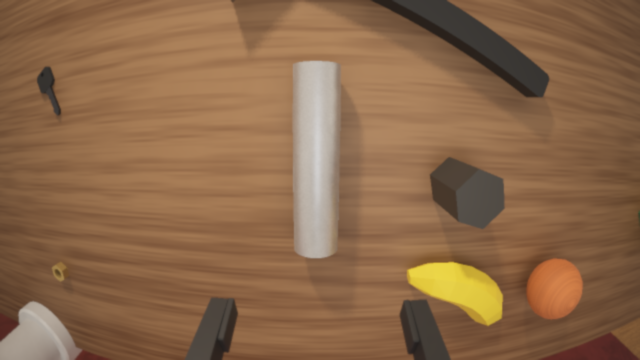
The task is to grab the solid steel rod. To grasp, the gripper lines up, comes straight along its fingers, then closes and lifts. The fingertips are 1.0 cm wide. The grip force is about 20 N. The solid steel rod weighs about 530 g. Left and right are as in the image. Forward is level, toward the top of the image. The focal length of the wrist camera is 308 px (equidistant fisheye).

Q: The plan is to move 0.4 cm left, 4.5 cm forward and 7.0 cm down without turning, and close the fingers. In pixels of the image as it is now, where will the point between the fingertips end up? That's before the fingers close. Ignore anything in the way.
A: [311, 161]

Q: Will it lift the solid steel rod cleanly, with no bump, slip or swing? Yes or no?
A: No

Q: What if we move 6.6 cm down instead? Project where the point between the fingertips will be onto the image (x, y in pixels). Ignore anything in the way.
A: [319, 240]

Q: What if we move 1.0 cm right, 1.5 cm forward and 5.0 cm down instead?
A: [339, 226]

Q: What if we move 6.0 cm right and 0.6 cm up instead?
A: [467, 307]

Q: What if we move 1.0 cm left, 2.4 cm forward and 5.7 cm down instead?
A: [299, 205]

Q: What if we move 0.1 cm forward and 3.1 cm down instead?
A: [319, 268]

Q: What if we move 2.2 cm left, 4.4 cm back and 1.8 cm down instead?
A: [275, 352]
